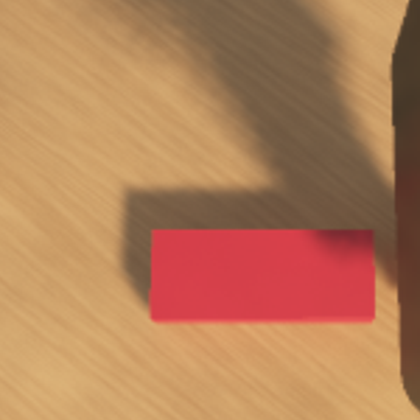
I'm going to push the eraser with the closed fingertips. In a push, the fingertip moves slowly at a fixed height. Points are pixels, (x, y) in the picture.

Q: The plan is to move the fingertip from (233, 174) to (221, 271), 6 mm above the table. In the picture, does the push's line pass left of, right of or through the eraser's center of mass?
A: Left of it

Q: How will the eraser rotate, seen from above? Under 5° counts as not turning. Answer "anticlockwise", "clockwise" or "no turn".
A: anticlockwise
